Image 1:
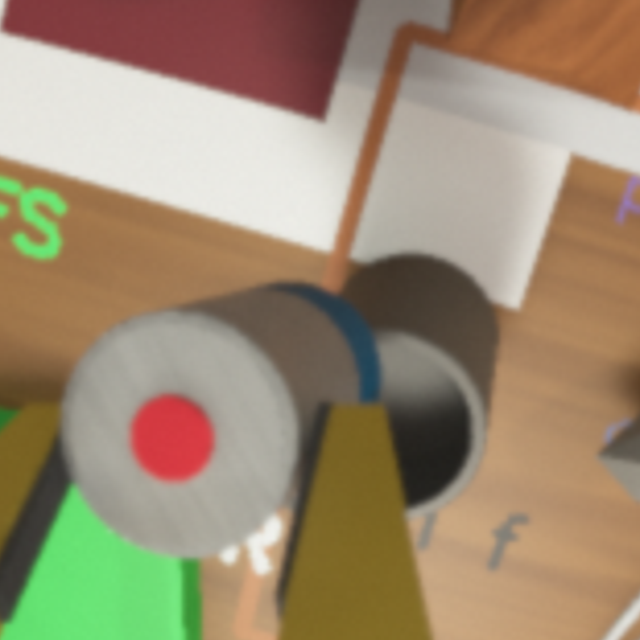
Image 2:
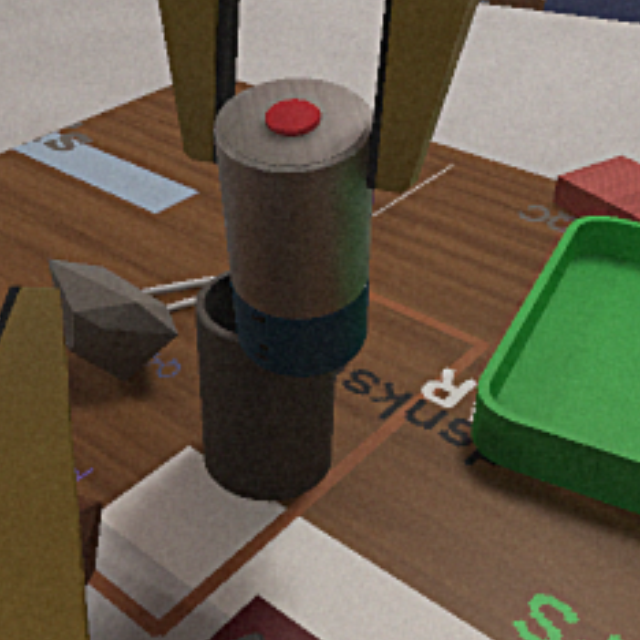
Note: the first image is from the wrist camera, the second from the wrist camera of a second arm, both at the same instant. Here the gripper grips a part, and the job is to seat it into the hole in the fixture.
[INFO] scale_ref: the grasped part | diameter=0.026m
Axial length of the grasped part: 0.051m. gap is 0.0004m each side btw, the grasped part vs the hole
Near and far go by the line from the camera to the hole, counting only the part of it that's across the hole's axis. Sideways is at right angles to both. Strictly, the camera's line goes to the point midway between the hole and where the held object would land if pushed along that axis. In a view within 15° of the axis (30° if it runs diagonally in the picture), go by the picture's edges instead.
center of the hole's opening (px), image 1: (381, 429)
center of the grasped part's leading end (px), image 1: (291, 372)
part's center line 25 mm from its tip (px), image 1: (241, 399)
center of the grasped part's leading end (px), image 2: (302, 327)
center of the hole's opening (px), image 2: (266, 300)
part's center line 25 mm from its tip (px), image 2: (298, 234)
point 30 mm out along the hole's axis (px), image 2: (265, 173)
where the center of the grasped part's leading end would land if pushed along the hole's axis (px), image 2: (301, 338)
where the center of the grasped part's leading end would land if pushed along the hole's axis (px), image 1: (295, 366)
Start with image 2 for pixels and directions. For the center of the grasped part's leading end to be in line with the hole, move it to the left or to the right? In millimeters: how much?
7.4 mm left
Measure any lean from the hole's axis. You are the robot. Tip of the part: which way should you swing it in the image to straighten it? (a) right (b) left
b
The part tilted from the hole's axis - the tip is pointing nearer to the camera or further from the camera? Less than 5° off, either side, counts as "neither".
further
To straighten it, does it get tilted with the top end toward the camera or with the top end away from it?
Top away
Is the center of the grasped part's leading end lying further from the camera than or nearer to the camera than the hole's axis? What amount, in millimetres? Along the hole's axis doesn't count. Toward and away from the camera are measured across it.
13.6 mm nearer
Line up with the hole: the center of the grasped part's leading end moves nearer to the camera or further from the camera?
further
